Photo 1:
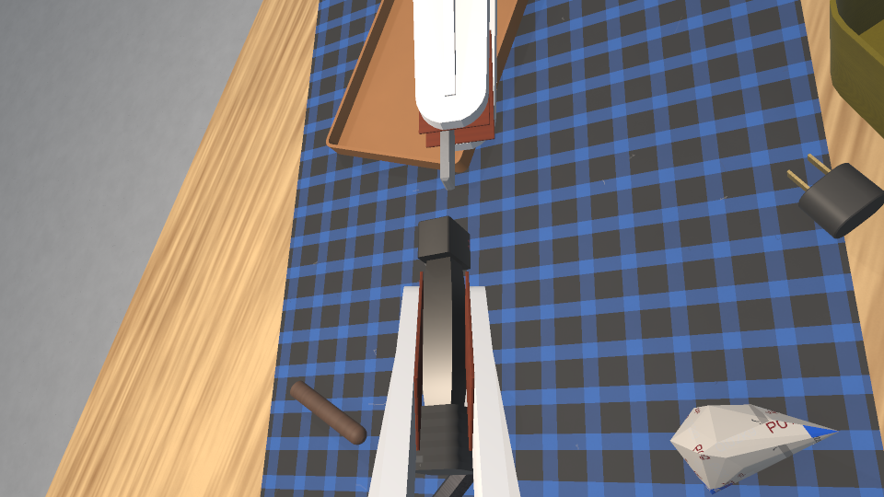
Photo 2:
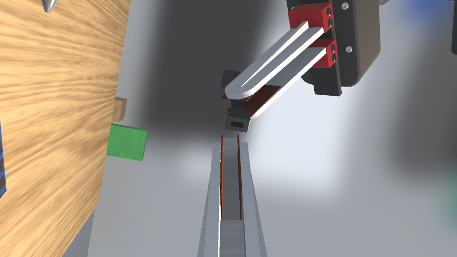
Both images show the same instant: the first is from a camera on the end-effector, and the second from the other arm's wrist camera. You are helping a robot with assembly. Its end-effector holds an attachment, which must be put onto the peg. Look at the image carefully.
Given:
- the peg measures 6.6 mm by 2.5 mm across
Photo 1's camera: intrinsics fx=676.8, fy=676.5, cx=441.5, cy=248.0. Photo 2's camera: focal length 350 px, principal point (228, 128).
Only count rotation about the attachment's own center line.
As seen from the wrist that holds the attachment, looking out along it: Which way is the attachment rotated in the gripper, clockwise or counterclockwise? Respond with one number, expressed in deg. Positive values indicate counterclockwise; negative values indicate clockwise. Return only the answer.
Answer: 26
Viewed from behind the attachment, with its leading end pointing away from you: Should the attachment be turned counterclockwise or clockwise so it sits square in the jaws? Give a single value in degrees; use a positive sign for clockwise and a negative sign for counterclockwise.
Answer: 26
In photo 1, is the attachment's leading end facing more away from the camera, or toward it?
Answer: Away
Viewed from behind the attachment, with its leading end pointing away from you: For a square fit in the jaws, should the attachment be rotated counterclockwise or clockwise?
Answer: Clockwise
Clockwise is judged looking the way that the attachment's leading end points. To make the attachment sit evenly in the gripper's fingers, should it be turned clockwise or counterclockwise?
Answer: Clockwise
